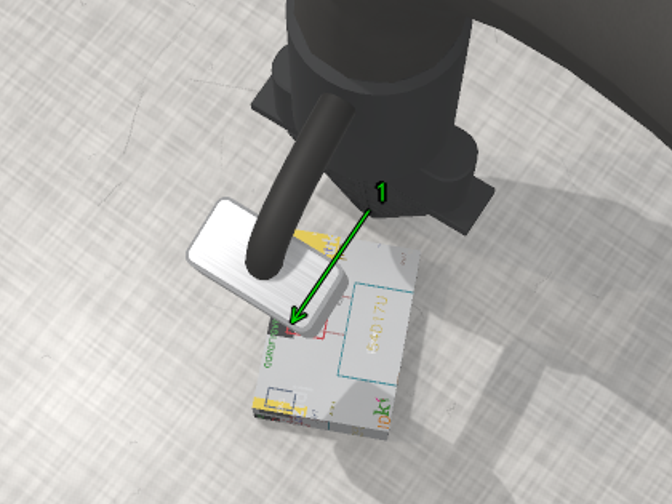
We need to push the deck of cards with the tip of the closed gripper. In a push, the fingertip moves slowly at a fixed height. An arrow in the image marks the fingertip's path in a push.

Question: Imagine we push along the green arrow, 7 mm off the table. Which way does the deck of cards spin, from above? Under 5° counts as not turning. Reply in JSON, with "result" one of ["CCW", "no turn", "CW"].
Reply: {"result": "CCW"}
